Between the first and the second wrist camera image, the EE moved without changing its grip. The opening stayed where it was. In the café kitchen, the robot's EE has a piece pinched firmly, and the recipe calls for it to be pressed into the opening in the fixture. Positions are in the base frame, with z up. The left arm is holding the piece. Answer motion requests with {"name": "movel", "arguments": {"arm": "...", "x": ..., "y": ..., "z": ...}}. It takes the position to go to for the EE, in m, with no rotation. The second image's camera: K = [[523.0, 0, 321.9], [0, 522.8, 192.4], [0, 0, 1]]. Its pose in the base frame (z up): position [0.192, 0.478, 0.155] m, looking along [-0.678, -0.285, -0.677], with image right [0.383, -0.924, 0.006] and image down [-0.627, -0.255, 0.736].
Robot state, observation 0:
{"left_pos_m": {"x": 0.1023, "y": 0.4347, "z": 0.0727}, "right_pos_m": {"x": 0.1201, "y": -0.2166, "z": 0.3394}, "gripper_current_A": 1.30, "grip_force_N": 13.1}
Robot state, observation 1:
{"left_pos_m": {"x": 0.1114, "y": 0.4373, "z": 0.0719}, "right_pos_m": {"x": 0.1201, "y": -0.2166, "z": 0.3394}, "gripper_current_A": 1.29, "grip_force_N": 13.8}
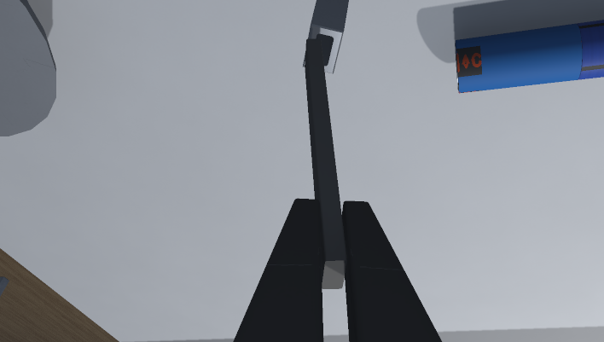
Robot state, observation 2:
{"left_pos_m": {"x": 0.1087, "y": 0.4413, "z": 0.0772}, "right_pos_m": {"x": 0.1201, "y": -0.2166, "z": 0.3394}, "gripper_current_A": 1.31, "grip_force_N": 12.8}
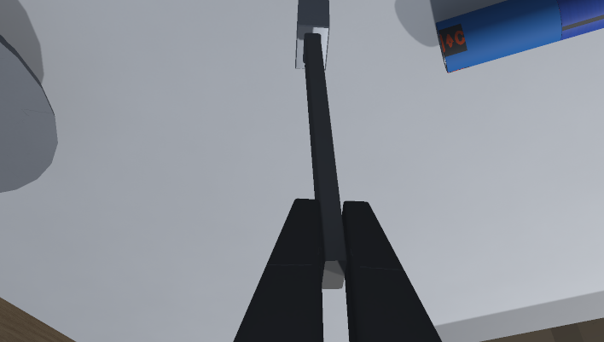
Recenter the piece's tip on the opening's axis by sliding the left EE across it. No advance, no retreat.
{"name": "movel", "arguments": {"arm": "left", "x": 0.1058, "y": 0.4405, "z": 0.0772}}
